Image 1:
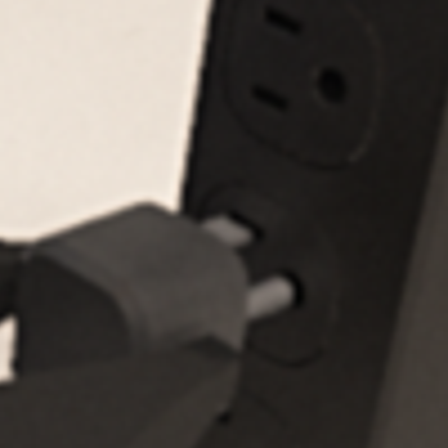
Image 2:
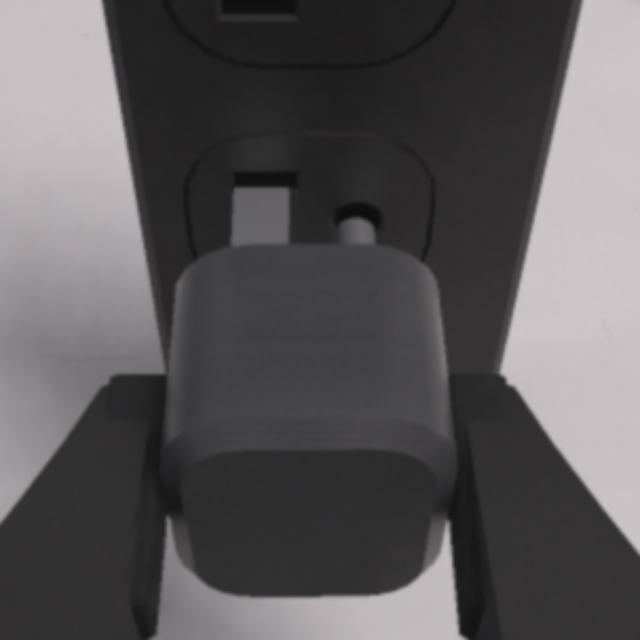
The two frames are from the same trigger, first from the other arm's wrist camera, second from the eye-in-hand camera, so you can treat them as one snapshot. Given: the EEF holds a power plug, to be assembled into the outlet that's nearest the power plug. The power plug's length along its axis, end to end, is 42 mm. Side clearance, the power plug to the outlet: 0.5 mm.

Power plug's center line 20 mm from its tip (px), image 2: [307, 357]
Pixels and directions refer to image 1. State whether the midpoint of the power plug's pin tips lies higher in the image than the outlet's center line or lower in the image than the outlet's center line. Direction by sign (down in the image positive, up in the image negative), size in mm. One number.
-0.2
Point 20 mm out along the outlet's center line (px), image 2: [309, 348]
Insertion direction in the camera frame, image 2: [0.00, -0.79, 0.61]
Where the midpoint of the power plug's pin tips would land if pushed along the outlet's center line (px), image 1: [259, 273]
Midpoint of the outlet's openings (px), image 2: [309, 222]
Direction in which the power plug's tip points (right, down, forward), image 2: [-0.01, -0.79, 0.61]
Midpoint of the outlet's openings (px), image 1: [261, 274]
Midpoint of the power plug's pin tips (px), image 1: [254, 276]
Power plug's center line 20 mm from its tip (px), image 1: [168, 311]
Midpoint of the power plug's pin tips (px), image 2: [306, 230]
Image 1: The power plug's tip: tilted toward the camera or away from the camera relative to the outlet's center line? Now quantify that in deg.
0°
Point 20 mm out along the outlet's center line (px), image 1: [175, 308]
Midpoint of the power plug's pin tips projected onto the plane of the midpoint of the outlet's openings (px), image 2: [306, 223]
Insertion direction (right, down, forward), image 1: [0.79, -0.26, 0.56]
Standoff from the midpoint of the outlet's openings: 1.2 mm
